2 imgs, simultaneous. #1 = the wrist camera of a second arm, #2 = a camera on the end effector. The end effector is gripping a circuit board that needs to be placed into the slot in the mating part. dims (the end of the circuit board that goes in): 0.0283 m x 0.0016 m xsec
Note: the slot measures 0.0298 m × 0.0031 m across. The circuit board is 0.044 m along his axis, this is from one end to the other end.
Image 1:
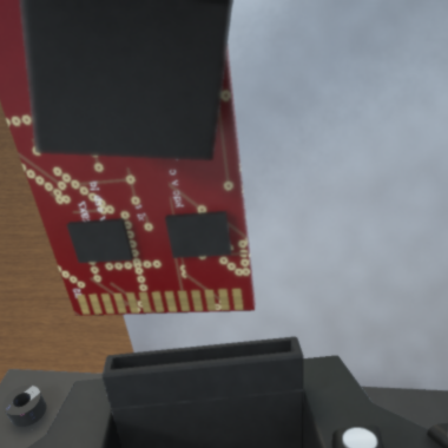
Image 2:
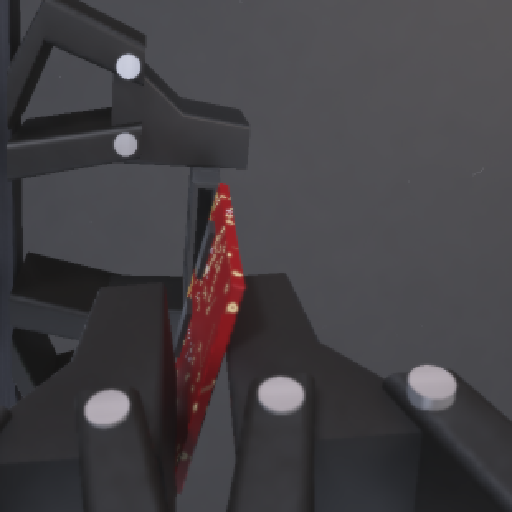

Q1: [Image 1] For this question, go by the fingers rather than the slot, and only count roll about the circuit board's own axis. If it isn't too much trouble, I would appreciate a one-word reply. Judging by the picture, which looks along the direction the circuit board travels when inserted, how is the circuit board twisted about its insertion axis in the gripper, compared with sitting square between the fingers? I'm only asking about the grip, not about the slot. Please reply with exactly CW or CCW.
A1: CW

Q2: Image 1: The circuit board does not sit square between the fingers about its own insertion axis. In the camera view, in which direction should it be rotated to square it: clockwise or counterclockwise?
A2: Counterclockwise

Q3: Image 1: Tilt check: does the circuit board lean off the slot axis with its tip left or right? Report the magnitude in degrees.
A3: right, 2.7°

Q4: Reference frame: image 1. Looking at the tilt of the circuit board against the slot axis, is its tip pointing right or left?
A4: right

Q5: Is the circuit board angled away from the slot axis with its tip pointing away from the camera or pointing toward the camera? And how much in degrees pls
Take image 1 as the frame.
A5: away, 0.9°

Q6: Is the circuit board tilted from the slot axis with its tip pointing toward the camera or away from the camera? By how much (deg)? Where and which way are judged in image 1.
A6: away, 0.9°

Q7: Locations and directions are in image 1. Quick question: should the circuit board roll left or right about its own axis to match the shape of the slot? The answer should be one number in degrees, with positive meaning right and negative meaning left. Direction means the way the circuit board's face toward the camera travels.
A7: 11.2

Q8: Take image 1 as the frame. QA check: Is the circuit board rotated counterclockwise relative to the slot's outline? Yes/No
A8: No

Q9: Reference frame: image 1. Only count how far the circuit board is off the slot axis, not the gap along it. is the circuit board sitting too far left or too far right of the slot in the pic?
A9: too far left

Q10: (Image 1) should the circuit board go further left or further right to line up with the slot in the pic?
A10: further right
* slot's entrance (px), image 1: (201,354)
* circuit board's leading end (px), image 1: (163,311)
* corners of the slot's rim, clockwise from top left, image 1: (112,357), (291,339), (294,351), (109,369)
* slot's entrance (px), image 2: (201,260)
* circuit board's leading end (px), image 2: (202,256)
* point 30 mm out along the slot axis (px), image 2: (205,342)
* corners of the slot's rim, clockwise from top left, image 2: (198,188), (214,189), (203,328), (188,327)
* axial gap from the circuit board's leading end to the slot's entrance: 9.3 mm
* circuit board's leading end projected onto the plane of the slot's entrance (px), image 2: (201,237)
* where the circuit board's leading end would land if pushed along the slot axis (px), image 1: (171,358)
